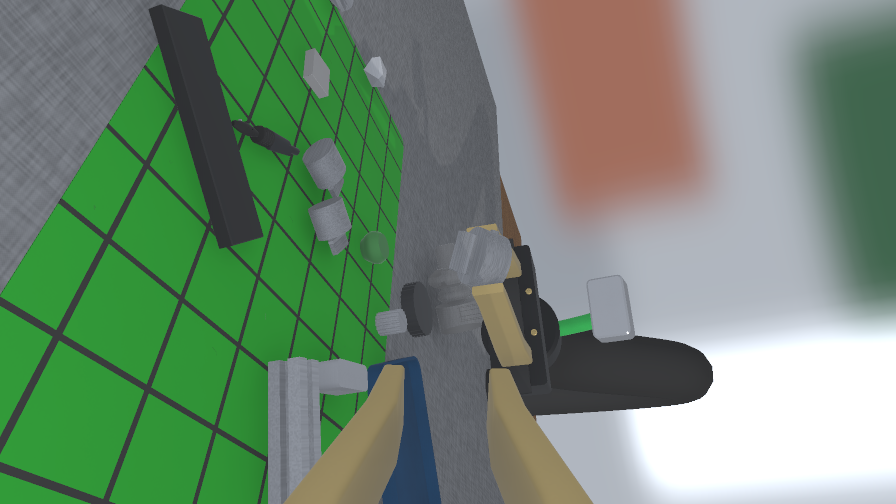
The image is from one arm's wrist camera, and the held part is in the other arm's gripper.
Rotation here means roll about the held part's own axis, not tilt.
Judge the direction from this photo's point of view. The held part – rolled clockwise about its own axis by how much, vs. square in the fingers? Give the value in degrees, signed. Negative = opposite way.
26
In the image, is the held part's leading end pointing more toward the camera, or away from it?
Toward
